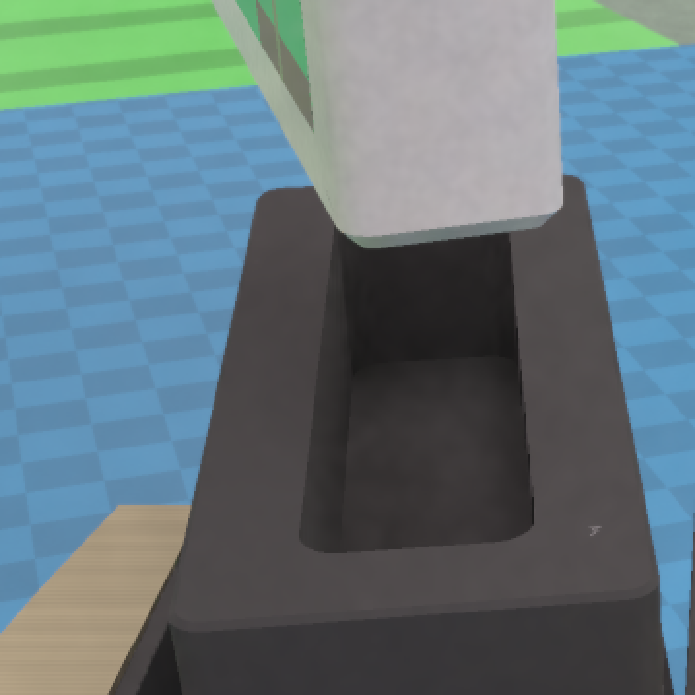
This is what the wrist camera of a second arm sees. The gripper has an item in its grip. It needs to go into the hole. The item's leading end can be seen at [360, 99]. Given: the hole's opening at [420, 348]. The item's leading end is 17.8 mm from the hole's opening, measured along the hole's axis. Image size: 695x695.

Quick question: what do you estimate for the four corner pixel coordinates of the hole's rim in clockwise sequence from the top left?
[336, 212], [506, 203], [537, 539], [296, 556]

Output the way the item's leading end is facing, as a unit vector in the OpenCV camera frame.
[-0.01, 0.86, 0.52]

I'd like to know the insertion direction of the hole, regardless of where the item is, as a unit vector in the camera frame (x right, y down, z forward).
[0.00, 0.86, 0.52]

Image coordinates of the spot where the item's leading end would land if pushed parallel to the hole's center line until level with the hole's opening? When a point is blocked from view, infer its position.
[387, 345]

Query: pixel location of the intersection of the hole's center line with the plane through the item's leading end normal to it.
[395, 102]

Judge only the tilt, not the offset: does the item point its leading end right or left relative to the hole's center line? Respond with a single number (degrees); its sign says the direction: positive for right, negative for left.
-1

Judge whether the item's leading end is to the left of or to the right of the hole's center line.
left

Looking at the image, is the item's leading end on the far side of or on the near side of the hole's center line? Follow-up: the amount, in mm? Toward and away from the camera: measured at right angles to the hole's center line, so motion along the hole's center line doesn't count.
far side, 1 mm

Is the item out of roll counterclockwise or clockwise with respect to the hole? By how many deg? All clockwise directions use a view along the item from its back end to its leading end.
counterclockwise, 13°

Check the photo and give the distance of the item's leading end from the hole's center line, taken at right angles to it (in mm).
2 mm

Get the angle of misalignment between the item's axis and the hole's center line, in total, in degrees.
1°
